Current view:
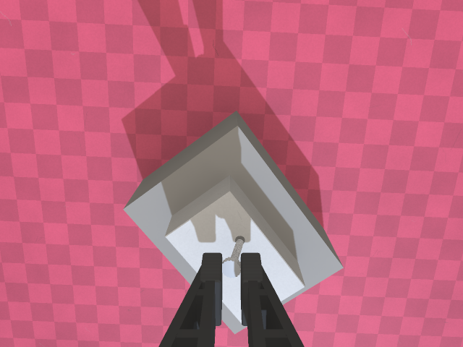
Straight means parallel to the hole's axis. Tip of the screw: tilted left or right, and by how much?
Right by 10.8°
